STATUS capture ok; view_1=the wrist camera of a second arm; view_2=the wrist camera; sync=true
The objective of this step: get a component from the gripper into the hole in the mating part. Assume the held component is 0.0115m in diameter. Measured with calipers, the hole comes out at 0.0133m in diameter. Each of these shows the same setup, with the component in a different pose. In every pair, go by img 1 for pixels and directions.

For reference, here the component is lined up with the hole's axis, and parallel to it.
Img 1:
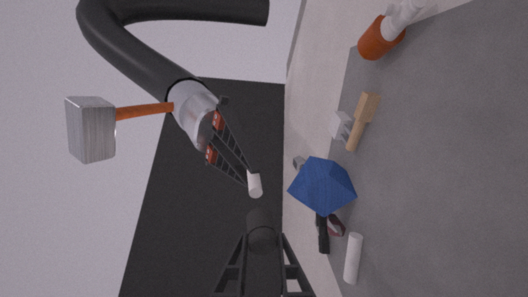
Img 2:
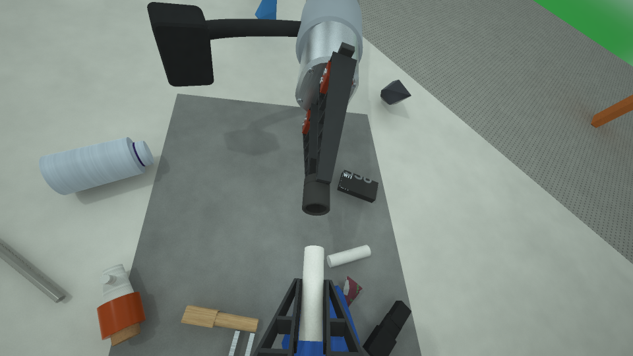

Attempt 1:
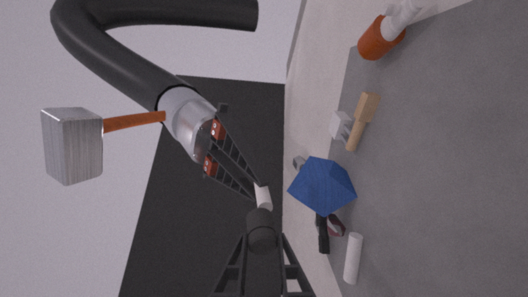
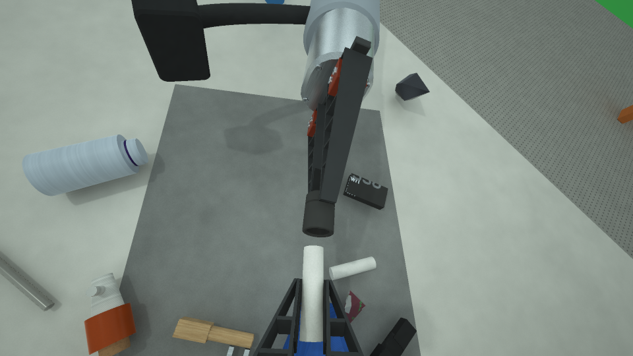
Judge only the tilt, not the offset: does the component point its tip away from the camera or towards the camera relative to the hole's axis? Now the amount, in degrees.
3.6° towards
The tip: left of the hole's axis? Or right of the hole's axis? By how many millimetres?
6 mm right
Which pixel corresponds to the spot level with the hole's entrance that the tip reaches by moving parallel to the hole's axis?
(266, 215)

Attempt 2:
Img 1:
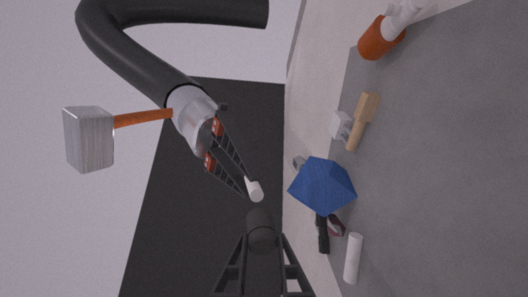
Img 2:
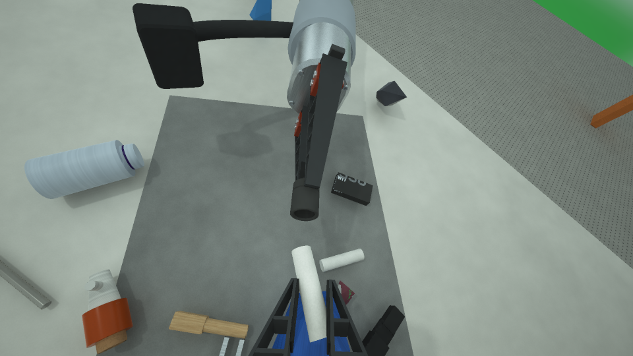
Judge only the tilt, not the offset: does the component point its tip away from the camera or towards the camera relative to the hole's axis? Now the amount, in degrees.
15.8° towards
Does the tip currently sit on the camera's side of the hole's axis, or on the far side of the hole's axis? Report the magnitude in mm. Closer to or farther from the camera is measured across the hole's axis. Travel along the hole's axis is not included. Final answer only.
0 mm
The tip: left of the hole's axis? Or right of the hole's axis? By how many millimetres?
1 mm right
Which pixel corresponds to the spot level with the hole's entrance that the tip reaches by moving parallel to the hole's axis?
(259, 216)

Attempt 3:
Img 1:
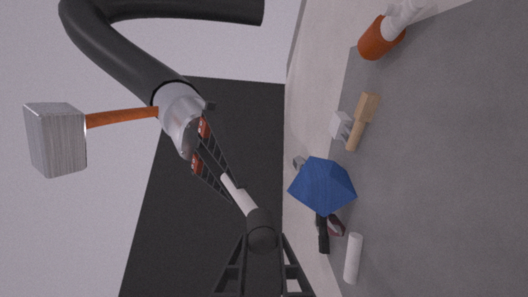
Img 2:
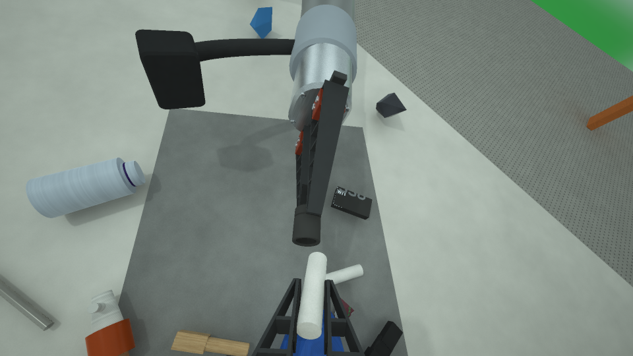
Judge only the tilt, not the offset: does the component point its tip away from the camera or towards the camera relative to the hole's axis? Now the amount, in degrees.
17.5° away
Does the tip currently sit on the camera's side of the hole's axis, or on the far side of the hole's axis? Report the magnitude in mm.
7 mm to the far side
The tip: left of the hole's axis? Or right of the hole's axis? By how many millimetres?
4 mm left
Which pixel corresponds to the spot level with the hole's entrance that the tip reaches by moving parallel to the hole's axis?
(254, 224)
